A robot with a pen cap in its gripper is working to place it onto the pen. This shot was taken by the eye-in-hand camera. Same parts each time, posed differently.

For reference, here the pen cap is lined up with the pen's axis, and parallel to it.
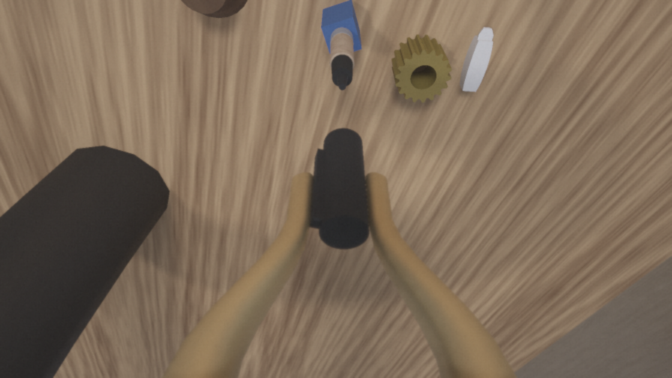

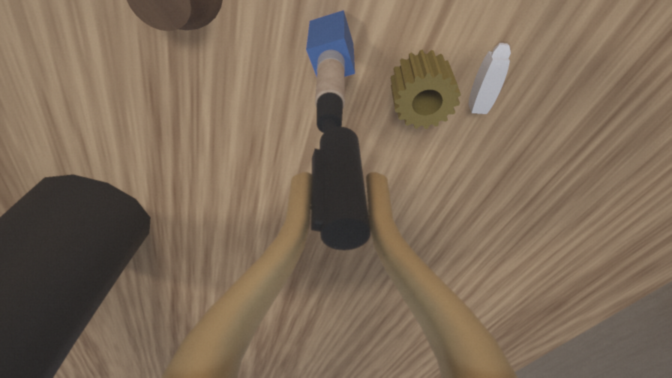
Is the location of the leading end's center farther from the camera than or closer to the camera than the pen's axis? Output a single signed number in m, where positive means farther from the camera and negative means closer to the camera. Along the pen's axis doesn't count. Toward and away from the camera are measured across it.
0.0001

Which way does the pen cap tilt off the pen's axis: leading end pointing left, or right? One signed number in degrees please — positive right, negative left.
-2

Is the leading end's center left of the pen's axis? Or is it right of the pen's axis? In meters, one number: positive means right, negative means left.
0.0034
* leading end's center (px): (339, 142)
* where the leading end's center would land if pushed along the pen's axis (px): (339, 139)

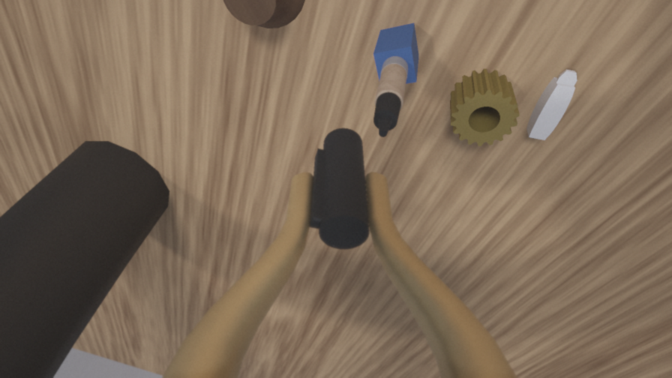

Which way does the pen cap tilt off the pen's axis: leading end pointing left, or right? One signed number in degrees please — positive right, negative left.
-10

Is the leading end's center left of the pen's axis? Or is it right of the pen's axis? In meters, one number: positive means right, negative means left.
-0.0122
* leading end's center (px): (343, 144)
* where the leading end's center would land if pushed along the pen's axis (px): (348, 126)

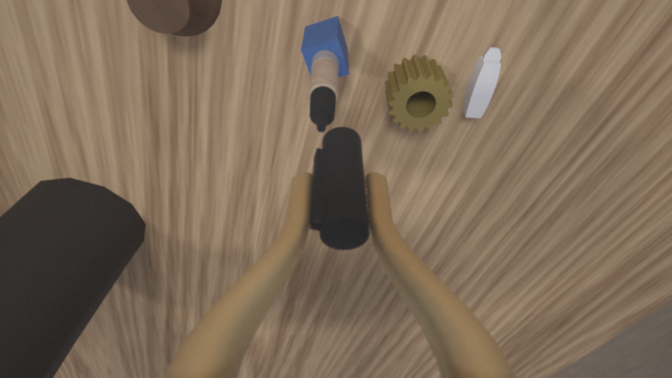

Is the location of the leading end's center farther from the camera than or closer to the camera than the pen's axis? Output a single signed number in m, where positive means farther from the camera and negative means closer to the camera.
0.0020

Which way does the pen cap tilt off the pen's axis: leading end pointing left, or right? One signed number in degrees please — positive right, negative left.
-1

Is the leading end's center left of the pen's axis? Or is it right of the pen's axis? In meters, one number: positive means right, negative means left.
0.0069
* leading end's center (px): (341, 142)
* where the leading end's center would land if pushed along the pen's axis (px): (341, 134)

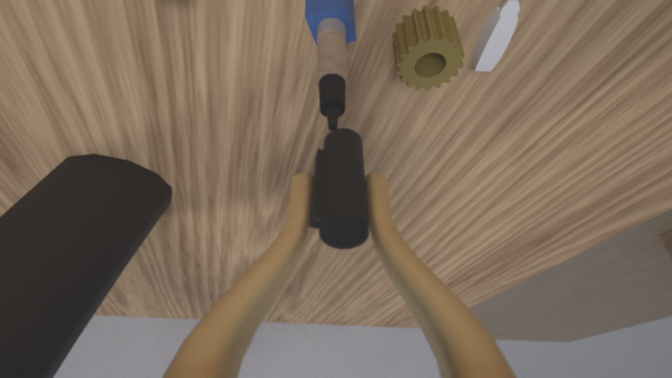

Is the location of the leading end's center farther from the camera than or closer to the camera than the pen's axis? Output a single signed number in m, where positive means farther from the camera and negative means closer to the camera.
0.0018

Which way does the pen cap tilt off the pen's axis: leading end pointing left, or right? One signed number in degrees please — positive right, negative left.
1

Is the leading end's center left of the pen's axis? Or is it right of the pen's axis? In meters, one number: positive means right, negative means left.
0.0032
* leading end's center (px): (343, 144)
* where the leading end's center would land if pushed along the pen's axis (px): (342, 131)

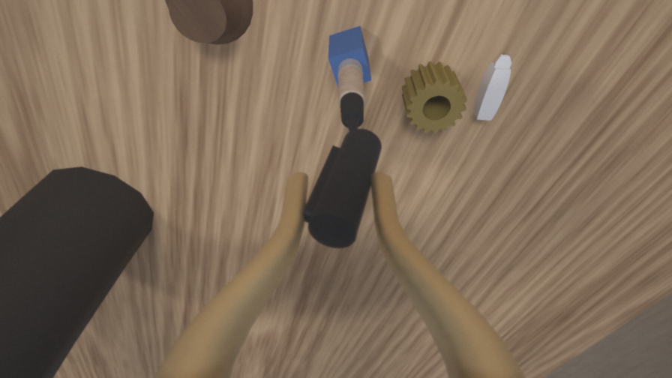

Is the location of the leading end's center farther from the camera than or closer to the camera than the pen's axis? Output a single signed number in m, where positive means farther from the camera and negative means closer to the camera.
-0.0053

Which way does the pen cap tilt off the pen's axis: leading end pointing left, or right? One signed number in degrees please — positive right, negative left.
14

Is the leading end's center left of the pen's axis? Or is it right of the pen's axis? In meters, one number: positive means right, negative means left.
0.0029
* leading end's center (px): (362, 144)
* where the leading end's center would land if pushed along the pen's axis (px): (360, 118)

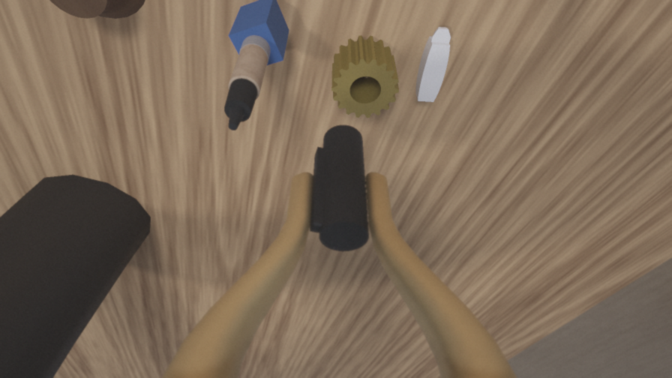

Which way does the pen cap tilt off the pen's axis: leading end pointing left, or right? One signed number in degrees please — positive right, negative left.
0

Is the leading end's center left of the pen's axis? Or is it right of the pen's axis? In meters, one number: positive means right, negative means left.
0.0349
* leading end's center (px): (342, 140)
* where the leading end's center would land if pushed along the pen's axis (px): (342, 139)

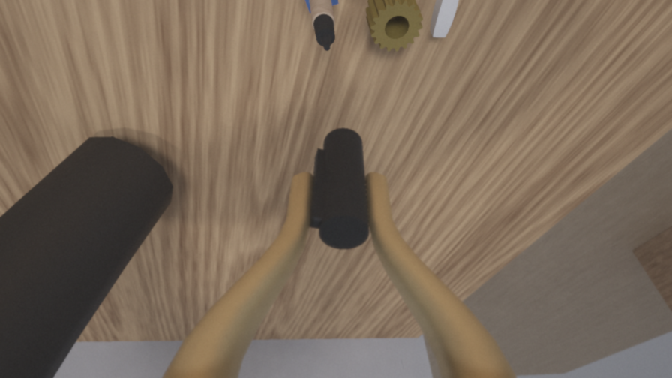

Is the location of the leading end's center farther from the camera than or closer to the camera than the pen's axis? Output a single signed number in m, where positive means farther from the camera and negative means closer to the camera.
-0.0047

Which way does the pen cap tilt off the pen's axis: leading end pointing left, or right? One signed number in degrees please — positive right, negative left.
5
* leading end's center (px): (343, 144)
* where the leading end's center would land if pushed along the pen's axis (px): (327, 37)
